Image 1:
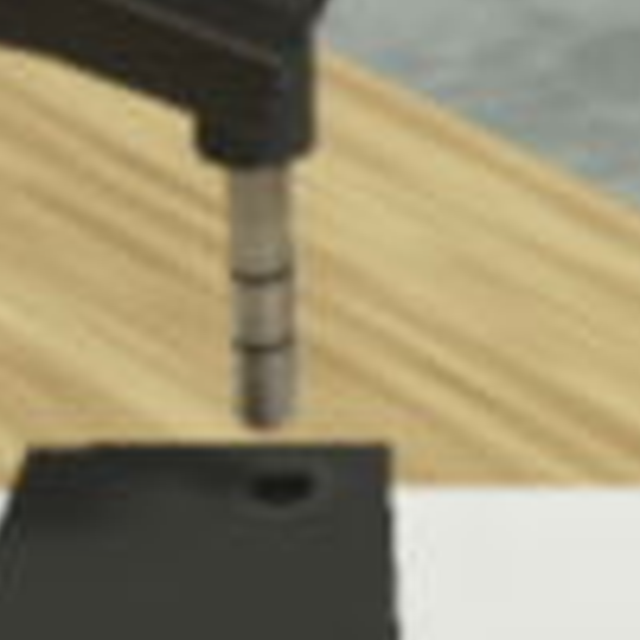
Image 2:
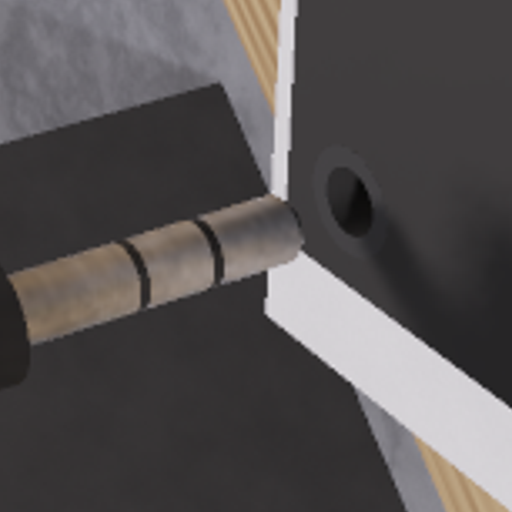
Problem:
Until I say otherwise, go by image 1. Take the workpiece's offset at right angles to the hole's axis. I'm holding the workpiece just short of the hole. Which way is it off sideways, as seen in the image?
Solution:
Left.
